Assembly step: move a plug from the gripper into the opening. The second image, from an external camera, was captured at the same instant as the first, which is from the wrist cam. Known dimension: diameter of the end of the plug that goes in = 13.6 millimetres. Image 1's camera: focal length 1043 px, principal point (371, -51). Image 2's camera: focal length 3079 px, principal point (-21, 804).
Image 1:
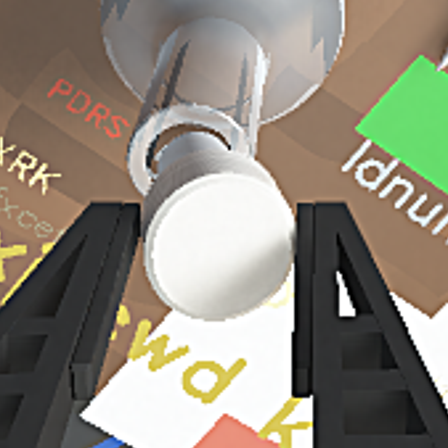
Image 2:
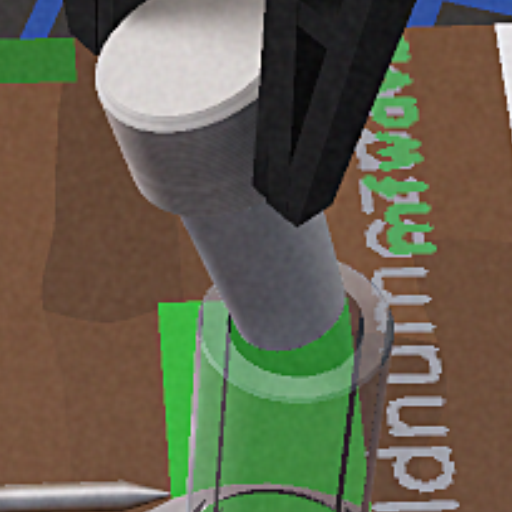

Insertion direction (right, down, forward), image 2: [0.02, 0.54, 0.84]
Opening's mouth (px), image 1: (190, 162)
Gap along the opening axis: 0.20 cm
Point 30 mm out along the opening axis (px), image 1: (163, 276)
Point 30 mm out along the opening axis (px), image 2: (317, 110)
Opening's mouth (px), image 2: (295, 324)
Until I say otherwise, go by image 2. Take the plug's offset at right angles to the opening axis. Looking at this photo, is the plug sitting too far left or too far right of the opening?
It's sitting too far left.
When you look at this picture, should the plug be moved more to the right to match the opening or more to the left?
right
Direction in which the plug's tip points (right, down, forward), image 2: [0.33, 0.52, 0.79]
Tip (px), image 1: (195, 167)
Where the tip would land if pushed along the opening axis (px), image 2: (288, 319)
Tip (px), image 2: (289, 306)
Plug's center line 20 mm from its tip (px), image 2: (238, 172)
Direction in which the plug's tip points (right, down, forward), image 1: [-0.26, -0.07, 0.96]
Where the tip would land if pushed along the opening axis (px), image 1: (196, 161)
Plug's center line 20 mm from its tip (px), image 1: (208, 207)
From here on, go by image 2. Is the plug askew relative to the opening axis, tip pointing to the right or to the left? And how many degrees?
Right, 18°
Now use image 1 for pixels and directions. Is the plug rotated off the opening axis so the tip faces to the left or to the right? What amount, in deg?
Left, 9°
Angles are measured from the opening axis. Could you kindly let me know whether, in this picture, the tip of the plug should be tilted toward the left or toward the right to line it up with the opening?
The tip should be tilted toward the right.
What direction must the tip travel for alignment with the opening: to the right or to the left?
Left
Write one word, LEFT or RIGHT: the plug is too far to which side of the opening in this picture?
RIGHT
